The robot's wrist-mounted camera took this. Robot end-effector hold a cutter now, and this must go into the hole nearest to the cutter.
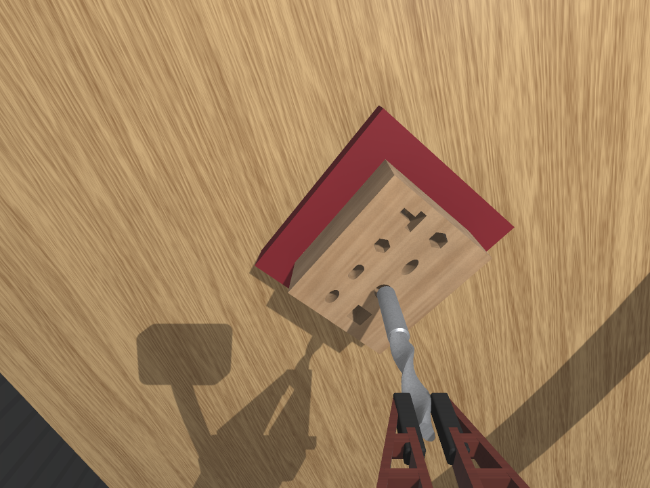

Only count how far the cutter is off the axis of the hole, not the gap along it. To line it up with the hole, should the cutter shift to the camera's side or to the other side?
the other side
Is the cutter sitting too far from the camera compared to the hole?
No
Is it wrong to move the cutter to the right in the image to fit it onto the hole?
Yes
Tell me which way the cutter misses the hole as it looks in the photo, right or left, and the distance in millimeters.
Right, 1 millimeter
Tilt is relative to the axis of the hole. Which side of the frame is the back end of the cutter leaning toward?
Right
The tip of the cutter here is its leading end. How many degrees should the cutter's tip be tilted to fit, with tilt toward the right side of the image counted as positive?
2°
